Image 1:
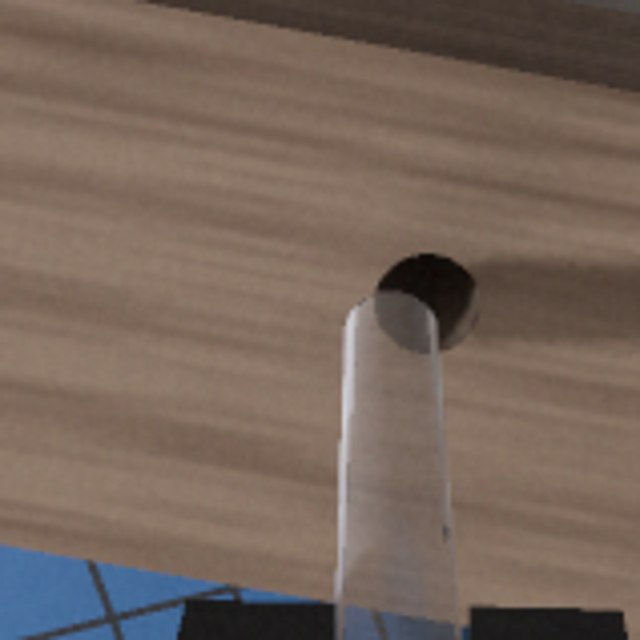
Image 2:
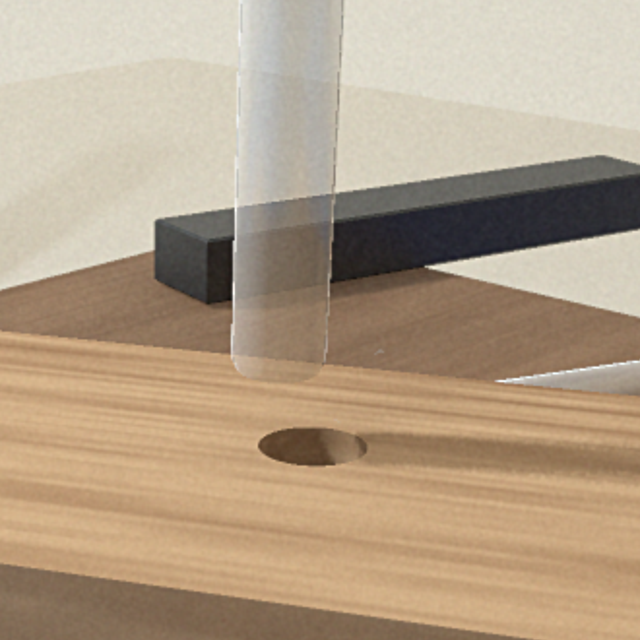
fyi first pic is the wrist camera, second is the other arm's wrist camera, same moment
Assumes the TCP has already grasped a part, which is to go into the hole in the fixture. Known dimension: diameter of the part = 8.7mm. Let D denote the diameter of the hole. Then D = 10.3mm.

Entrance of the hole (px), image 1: (427, 304)
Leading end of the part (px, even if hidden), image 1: (391, 330)
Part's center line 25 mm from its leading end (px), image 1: (394, 455)
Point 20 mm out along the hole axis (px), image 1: (430, 383)
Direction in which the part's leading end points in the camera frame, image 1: [0.02, -0.38, 0.92]
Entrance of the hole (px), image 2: (312, 446)
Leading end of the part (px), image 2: (278, 367)
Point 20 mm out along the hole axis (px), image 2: (320, 232)
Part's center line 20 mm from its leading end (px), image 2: (286, 148)
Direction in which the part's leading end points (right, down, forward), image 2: [-0.01, 0.86, 0.51]
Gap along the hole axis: 0.74 cm
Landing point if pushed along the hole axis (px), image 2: (276, 443)
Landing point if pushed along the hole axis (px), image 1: (391, 302)
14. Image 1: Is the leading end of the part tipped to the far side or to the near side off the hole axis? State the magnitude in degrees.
3° to the near side
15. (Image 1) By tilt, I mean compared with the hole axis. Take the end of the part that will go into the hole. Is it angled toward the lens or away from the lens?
Toward the lens
